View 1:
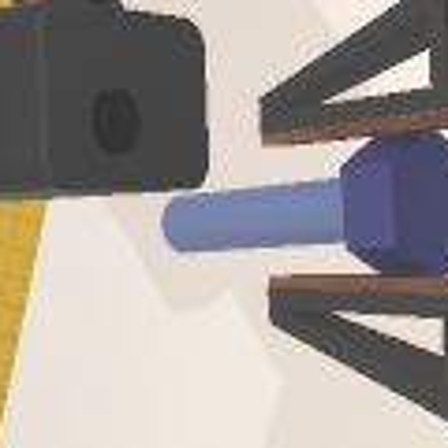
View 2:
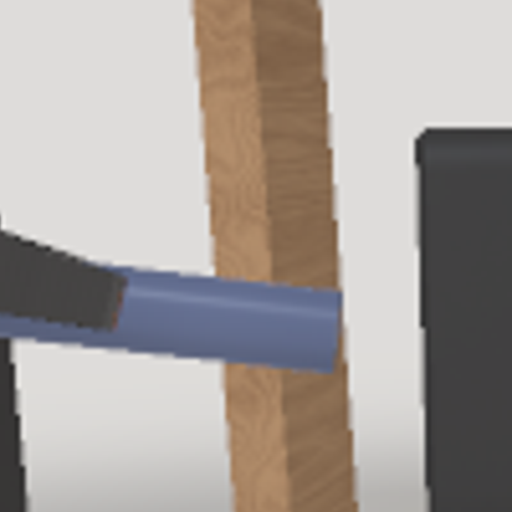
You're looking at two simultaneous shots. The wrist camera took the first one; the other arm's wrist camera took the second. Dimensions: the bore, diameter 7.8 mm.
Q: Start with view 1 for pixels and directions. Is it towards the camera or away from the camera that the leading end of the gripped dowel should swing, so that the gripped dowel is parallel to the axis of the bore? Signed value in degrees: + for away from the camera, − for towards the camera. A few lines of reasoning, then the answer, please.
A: If it were straight, the gripped dowel would be seen about 49° from end-on
It's seen about 41° from end-on
Its rear end leans 49 - 41 = 8° towards the camera, so its leading end points away from the camera
Answer: -8
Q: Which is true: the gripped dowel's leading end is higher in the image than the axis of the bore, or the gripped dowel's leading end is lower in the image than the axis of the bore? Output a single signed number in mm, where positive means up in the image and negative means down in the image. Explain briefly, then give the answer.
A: Leading end at [184, 224], bore at [116, 121]
Gap along the axis ≈ 7.0 mm
Pushed straight in, it lands at [135, 226]
Its miss has a component of 105.7 px down in the image
Scale that way ≈ 9.14 px/mm
Offset = 105.7 / 9.14 = 11.6 mm
Answer: -11.6
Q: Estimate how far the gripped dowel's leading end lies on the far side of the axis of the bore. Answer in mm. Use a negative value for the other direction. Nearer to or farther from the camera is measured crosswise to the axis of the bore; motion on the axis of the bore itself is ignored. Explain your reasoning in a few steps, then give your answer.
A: View 1: leading end at [184, 224], bore at [116, 121]
View 2: leading end at [337, 332], bore at [425, 297]
Let g be the gap along the axis, d the offset away from view 1's camera, and s the offset downward in view 1
s ≈ 11.6 mm
In view 1 it looks 5.8 mm out along the axis: 0.73 g + 0.68 d - 0.04 s = 5.8
In view 2 it looks 2.5 mm across the axis (down is positive): 1.0 d + 0.08 s = 2.5
Solving: g = 7.1 mm, d = 1.6 mm
Answer: +1.6
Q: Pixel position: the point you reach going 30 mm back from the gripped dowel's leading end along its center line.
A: [399, 205]
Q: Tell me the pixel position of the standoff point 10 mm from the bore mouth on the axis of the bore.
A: [187, 114]
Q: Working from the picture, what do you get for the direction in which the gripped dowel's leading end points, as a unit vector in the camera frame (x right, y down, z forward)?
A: [-0.71, 0.05, 0.70]
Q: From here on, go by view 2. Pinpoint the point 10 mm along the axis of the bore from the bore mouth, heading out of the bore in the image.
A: [280, 301]
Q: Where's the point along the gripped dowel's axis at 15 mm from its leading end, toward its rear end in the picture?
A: [134, 310]
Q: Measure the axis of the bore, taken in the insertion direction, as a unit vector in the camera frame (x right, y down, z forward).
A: [1.00, -0.03, 0.09]
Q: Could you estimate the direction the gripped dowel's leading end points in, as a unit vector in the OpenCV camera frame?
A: [0.99, 0.11, 0.12]
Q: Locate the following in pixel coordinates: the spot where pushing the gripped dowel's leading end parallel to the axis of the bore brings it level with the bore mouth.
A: [431, 330]
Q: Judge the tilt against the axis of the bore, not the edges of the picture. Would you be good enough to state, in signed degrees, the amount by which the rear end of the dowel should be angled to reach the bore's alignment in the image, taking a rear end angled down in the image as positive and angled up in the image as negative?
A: +8°
